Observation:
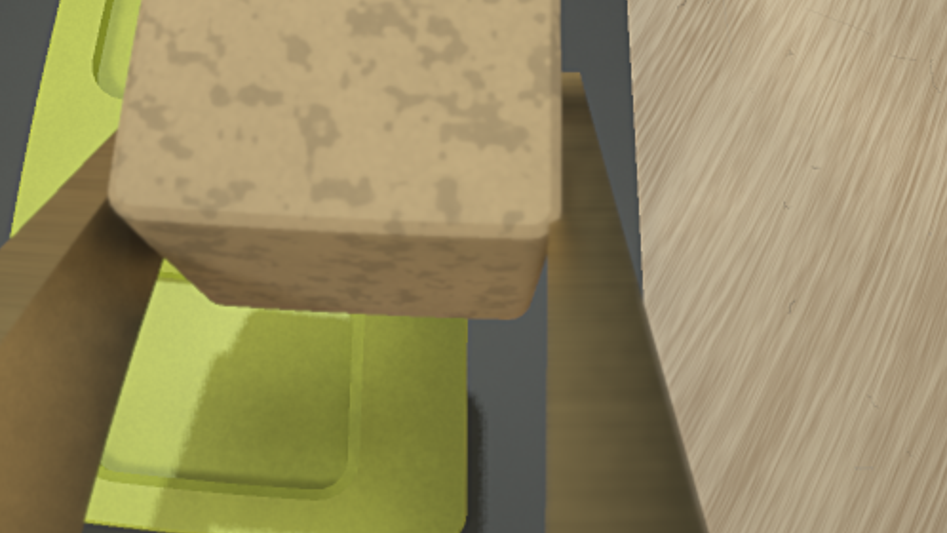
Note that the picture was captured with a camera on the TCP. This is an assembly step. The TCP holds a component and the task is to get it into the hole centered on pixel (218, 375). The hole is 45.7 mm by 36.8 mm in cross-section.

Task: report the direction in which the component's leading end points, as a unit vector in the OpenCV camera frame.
[-0.10, 0.44, 0.89]
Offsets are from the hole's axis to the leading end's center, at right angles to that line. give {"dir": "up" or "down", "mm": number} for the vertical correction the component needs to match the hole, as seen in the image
{"dir": "down", "mm": 14.0}
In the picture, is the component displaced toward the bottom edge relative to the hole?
No
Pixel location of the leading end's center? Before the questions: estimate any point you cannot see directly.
(370, 193)
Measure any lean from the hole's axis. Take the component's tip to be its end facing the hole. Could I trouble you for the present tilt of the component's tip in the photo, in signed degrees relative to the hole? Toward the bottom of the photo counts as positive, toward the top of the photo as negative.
-3°
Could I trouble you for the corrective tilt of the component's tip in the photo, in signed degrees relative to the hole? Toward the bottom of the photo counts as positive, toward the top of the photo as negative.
+3°
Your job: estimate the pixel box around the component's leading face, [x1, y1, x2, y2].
[210, 80, 524, 313]
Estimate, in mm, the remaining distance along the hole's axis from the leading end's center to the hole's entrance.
Hard to tell when looking along the axis: roughly 56 to 76 mm. A side view would help.
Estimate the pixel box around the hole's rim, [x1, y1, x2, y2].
[81, 262, 354, 490]
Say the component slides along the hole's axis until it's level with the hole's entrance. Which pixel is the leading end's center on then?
(360, 311)
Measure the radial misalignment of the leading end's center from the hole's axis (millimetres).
27.6 mm
